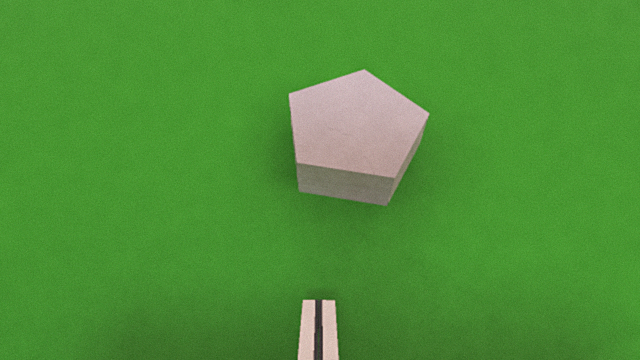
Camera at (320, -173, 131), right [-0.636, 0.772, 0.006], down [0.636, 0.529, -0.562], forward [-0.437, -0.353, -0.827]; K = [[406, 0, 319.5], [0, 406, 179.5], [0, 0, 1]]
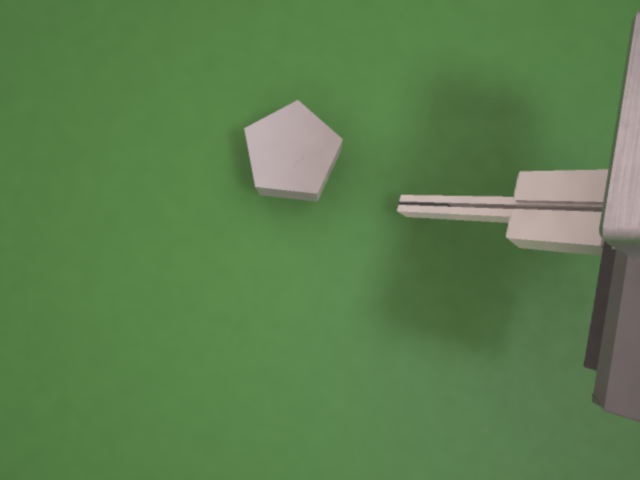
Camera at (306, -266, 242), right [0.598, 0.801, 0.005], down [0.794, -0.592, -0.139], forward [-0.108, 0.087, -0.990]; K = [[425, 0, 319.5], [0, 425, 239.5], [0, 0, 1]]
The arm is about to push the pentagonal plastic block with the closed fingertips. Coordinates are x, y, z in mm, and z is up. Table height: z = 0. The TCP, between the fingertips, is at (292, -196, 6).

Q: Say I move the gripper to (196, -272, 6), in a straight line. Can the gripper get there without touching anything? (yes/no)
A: no

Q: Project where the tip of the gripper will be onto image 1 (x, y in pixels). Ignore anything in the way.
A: (325, 51)
